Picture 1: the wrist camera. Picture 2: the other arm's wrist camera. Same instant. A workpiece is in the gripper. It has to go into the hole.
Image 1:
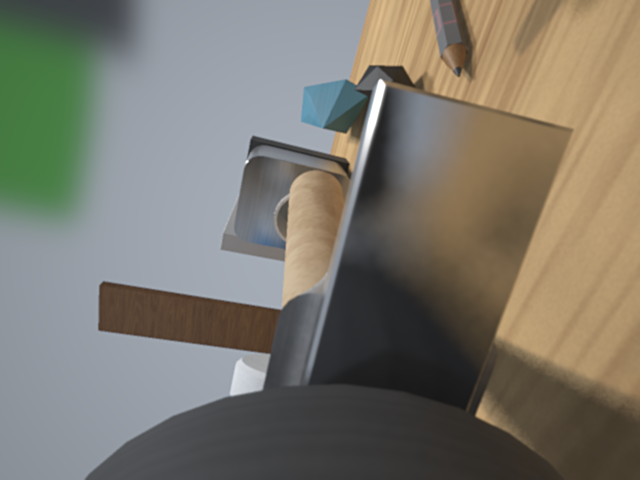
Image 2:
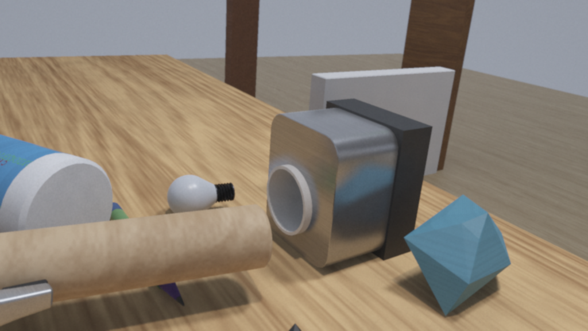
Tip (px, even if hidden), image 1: (316, 193)
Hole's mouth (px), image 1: (302, 220)
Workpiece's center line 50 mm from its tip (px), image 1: (319, 244)
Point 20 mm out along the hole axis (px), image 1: (304, 231)
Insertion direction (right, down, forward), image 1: [-0.10, -0.39, 0.92]
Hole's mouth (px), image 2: (284, 200)
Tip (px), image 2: (262, 235)
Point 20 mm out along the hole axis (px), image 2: (252, 207)
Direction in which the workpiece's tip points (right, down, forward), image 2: [0.92, -0.08, 0.38]
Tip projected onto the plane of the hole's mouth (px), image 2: (315, 221)
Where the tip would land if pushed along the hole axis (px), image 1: (312, 180)

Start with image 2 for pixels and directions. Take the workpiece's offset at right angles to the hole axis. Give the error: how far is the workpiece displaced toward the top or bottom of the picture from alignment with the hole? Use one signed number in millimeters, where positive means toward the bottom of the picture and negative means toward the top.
+14.4 mm

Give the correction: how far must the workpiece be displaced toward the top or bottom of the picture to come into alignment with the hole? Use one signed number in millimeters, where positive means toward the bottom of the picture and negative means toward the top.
-14.4 mm

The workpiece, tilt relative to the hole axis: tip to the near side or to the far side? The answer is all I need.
Near side

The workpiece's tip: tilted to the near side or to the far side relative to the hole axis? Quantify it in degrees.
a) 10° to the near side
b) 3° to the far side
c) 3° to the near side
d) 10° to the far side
a

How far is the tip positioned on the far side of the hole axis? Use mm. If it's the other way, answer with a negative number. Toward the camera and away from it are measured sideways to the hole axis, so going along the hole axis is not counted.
-24.2

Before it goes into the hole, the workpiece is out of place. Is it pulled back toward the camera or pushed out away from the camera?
Pulled back

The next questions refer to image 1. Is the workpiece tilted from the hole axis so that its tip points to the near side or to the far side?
Near side

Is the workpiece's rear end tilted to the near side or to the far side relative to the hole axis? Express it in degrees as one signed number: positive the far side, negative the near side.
11
